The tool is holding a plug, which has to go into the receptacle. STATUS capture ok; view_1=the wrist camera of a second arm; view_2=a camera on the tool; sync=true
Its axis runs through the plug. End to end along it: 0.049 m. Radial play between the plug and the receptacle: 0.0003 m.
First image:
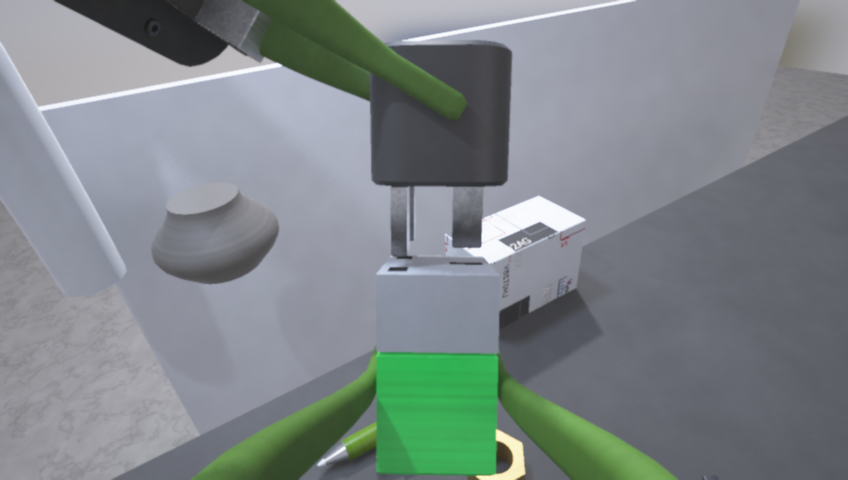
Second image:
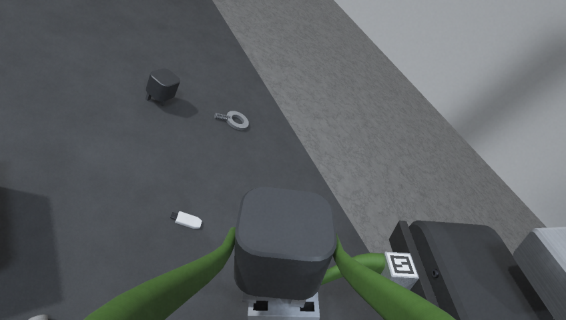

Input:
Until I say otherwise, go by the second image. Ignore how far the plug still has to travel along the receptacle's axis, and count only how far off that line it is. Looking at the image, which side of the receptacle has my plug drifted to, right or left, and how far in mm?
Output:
Left, 4.9 mm
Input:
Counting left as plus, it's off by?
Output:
4.9 mm
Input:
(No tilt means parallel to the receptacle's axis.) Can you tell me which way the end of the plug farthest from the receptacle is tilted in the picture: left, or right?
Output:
Right
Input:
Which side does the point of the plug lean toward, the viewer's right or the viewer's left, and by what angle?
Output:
The viewer's left, 5.2°
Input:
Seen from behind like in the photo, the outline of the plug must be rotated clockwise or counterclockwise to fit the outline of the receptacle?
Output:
counterclockwise
